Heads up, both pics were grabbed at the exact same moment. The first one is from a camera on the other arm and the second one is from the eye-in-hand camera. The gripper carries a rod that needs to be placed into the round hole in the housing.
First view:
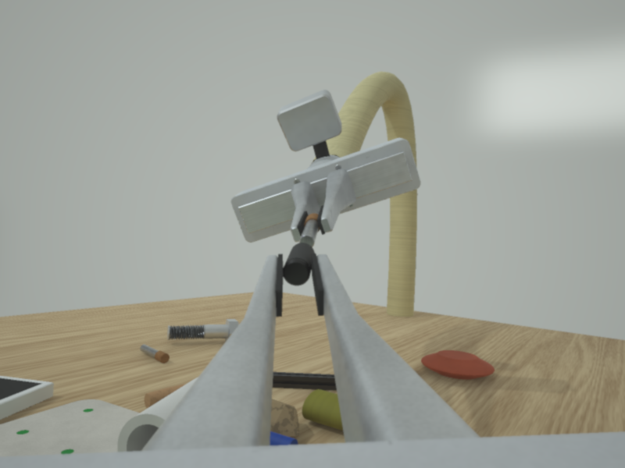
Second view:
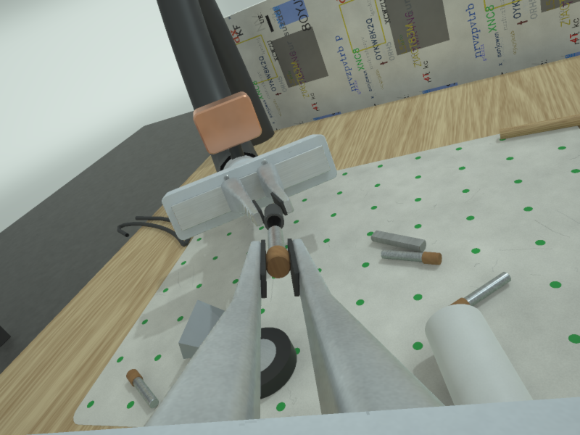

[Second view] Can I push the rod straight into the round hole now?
Yes. It's lined up and straight, so push it straight in.
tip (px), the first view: [306, 242]
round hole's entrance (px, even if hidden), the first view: [302, 254]
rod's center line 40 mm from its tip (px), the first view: [313, 223]
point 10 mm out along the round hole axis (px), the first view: [304, 247]
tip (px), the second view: [275, 232]
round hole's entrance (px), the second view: [274, 222]
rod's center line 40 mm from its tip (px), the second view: [277, 261]
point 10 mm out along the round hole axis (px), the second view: [274, 227]
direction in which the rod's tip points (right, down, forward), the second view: [-0.06, -0.23, 0.97]
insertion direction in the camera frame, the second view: [-0.06, -0.23, 0.97]
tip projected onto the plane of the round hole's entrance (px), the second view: [274, 222]
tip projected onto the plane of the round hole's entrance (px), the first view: [302, 254]
